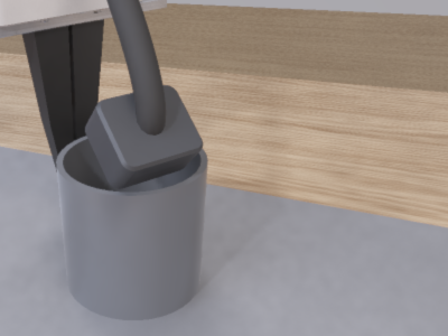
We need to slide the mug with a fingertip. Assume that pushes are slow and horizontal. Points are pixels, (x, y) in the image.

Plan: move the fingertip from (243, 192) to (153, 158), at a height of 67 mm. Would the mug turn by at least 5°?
Yes.
